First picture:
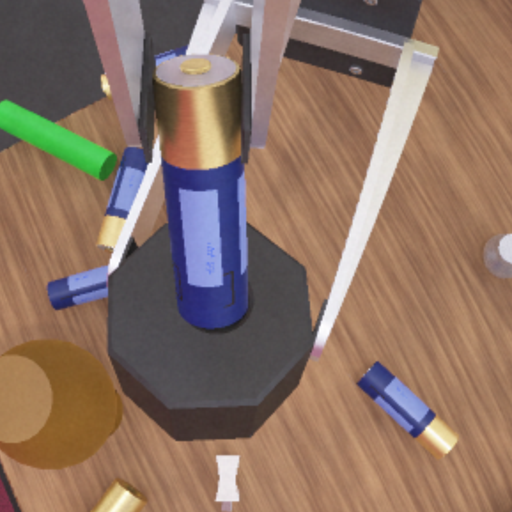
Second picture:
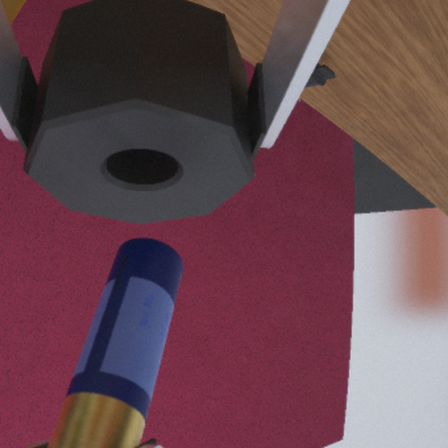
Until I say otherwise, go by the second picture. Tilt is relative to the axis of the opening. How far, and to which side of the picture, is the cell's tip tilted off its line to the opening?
11° to the right
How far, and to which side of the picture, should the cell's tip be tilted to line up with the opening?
11° to the left
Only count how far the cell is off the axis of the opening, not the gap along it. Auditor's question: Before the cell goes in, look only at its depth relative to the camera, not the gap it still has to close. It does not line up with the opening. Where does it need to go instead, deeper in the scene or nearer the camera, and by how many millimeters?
Nearer the camera, 11 mm
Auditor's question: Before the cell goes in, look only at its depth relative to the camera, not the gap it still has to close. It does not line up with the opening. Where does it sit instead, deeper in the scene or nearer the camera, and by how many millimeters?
Deeper in the scene, 11 mm
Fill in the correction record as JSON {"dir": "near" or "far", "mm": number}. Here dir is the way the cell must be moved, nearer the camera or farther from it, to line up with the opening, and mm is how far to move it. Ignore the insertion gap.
{"dir": "near", "mm": 11}
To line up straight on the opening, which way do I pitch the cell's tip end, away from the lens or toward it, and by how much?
Toward the lens, 21°
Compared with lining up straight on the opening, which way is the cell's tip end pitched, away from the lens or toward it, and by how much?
Away from the lens, 21°
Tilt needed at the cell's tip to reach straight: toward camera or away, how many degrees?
Toward, 21°
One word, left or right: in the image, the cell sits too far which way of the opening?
right
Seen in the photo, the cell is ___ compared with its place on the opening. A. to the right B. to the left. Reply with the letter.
A
